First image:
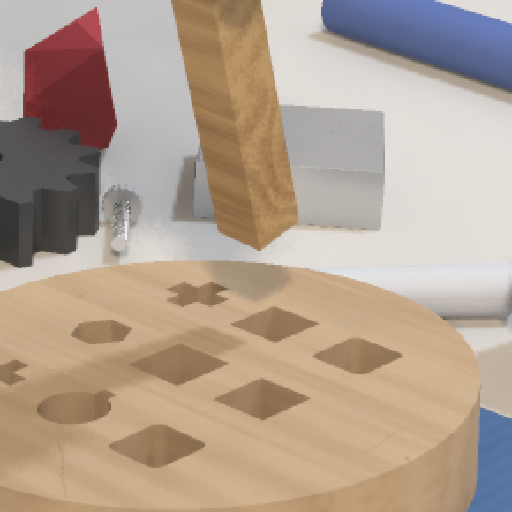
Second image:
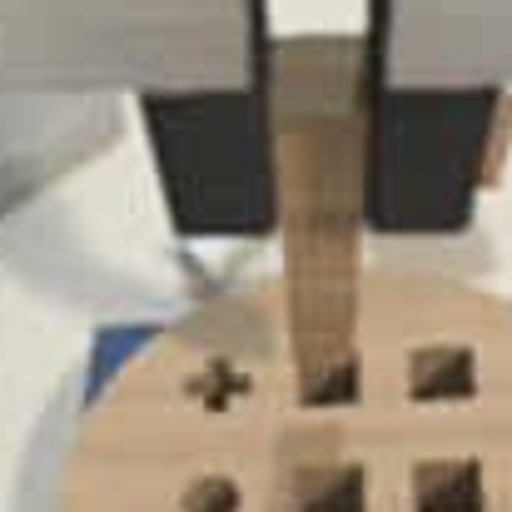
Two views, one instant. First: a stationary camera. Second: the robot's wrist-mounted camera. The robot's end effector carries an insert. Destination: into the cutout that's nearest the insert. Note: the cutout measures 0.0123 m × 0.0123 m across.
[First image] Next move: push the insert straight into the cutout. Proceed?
Not yet. Tilt the insert's back end 8.2° right and 16.0° away from the camera, pivoting on its tip. Move the insert 2.9 mm right and 4.5 mm away from the camera. Then slide it straight in.
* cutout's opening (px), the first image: (274, 324)
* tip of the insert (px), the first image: (258, 226)
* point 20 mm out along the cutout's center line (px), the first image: (274, 226)
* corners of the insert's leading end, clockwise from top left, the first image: (218, 232), (257, 202), (299, 220), (260, 251)
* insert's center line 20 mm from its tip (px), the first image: (242, 138)
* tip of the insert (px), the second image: (322, 334)
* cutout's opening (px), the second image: (328, 379)
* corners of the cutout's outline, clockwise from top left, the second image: (296, 355), (360, 351), (361, 404), (295, 408)
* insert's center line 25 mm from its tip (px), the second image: (322, 282)
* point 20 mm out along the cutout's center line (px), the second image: (317, 316)
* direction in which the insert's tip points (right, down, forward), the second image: [0.02, 0.43, 0.90]
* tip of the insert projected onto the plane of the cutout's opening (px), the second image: (334, 402)
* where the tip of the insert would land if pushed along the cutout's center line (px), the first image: (259, 333)
